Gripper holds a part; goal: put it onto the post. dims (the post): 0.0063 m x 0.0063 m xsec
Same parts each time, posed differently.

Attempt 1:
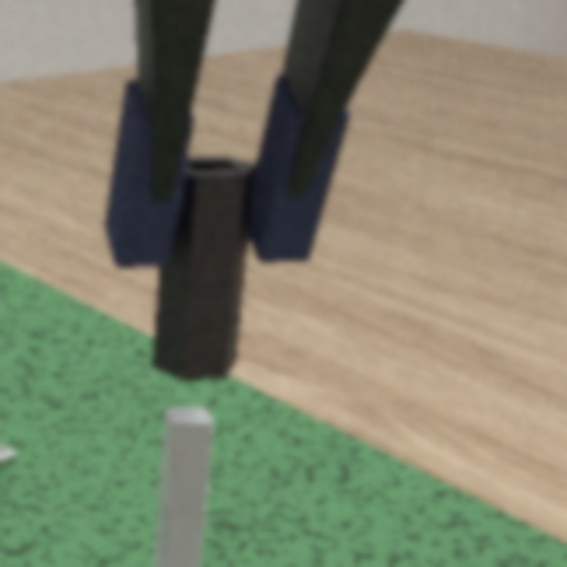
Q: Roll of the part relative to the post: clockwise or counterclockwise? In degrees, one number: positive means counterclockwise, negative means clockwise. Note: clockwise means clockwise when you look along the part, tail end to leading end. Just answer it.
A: 0
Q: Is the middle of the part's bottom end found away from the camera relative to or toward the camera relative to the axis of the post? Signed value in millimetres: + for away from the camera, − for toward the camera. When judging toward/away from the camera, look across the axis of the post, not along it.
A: 0.0
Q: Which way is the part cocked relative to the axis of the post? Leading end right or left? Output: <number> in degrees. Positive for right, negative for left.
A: 0
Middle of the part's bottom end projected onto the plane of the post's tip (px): (189, 415)
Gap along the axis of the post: 8.2 mm

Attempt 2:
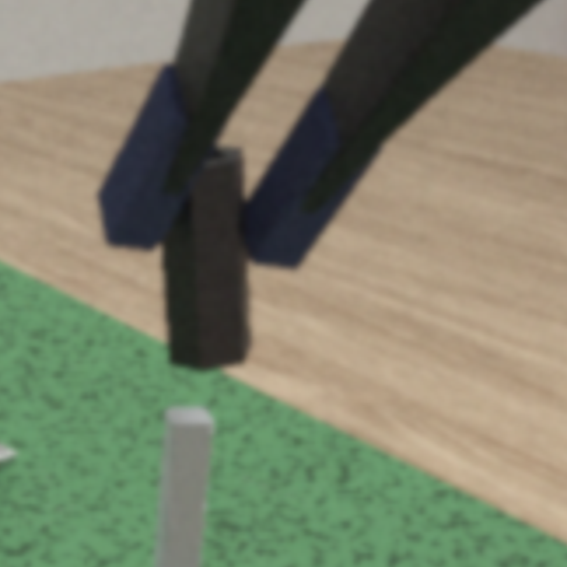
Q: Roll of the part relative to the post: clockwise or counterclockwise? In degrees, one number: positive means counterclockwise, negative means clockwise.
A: 5
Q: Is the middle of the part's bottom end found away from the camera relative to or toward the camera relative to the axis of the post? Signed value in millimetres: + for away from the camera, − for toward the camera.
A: 1.1
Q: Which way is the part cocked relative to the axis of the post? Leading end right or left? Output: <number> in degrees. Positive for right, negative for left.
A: 7
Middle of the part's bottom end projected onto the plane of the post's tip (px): (204, 414)
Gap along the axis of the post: 9.8 mm

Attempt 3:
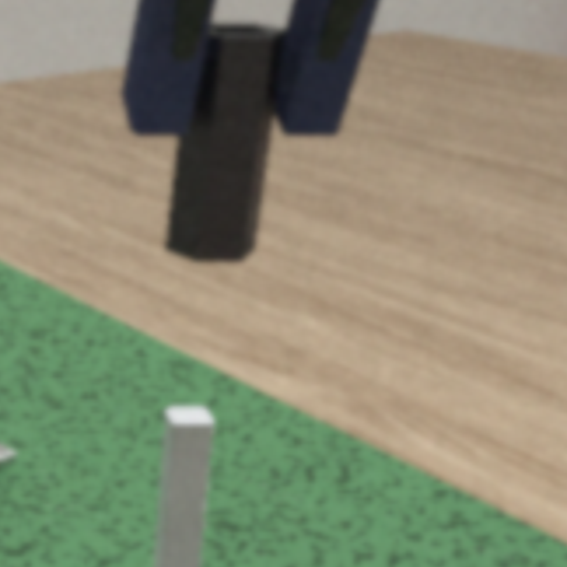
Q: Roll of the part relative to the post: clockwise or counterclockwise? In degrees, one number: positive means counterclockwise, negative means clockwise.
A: -1
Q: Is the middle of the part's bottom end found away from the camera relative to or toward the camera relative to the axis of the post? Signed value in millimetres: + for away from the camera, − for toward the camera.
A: -4.3
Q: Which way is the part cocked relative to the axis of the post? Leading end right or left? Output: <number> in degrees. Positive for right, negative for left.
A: -2
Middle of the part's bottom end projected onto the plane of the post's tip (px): (194, 426)
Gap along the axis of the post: 28.4 mm

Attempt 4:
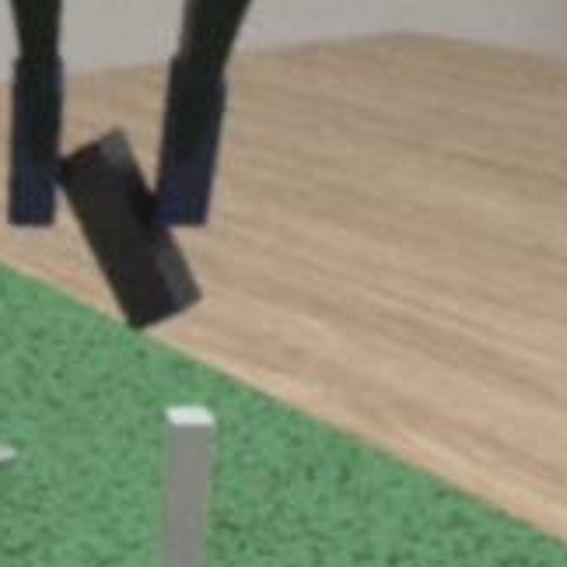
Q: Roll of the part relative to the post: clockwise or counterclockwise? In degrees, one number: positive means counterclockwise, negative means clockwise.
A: -18
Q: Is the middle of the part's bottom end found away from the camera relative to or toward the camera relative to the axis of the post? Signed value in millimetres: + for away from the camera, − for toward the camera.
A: 21.0
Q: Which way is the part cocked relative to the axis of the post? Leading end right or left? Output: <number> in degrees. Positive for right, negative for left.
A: 29
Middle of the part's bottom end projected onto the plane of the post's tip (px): (163, 367)
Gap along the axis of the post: 9.4 mm

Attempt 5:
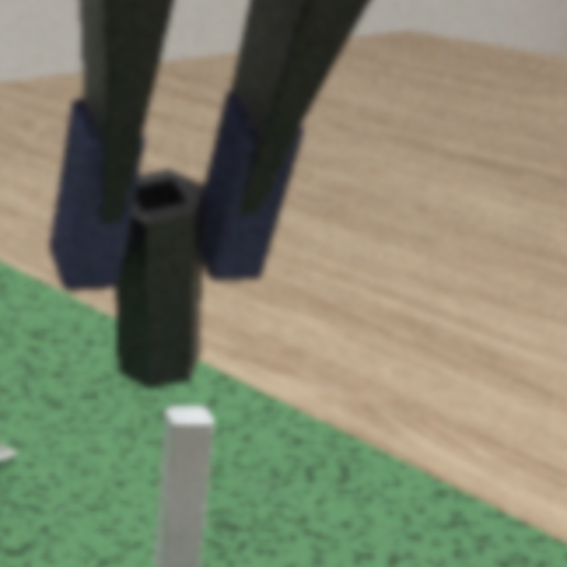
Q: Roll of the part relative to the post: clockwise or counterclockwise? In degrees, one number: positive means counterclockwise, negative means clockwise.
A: 5
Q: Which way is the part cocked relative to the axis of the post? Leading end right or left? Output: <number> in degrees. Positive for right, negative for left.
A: 3
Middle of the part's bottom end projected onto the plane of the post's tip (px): (155, 414)
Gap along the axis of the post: 8.8 mm

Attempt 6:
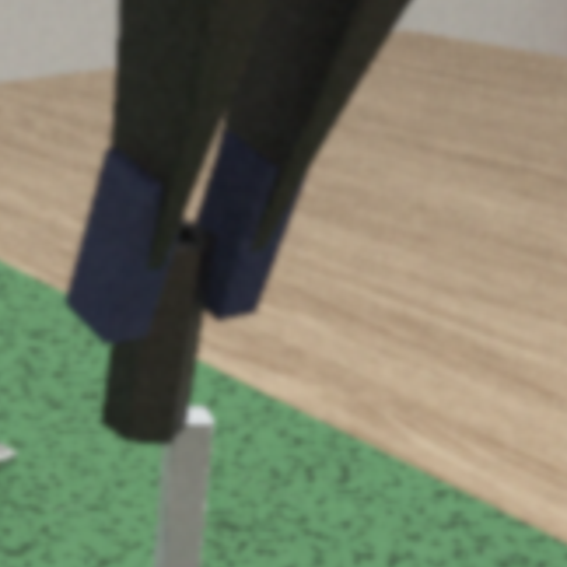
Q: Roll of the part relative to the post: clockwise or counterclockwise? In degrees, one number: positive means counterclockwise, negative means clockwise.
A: -4
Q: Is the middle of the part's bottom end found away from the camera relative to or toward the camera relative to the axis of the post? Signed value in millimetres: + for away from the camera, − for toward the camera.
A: -7.4
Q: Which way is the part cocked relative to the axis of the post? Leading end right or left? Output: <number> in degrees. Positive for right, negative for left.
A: -3
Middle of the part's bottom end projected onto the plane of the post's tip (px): (142, 431)
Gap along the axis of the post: 0.9 mm

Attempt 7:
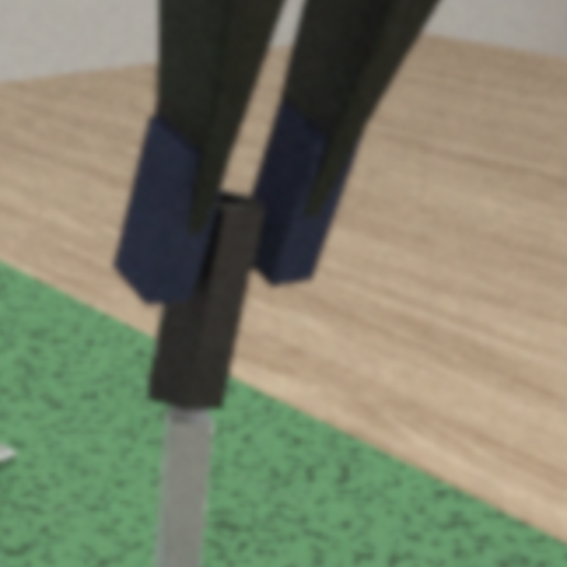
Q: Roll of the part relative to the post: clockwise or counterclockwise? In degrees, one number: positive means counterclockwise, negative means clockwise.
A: 18
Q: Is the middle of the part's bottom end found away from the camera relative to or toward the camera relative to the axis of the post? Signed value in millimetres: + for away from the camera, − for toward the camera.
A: -0.6
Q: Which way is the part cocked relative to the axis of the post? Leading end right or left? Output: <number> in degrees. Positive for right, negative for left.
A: -6
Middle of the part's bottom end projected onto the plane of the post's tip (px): (182, 416)
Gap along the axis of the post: 3.4 mm

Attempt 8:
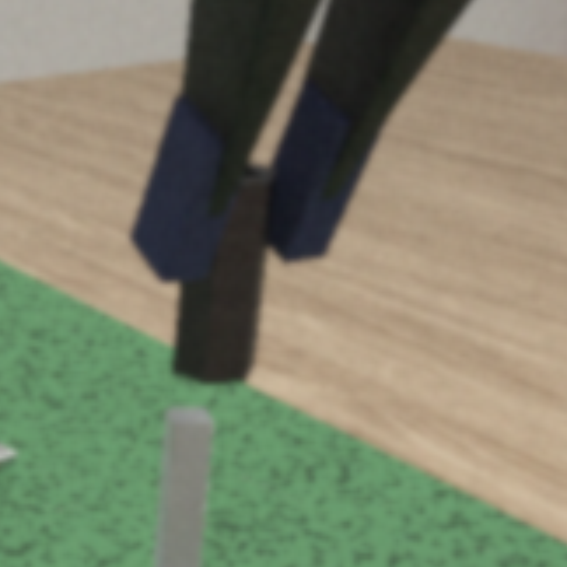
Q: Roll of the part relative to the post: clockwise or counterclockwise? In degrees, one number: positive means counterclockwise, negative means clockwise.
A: 4
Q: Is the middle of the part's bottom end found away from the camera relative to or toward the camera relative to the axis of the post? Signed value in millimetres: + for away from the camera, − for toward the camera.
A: 2.4
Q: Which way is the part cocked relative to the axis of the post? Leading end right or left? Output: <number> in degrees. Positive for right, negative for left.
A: 0
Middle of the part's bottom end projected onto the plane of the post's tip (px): (209, 411)
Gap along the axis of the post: 7.0 mm
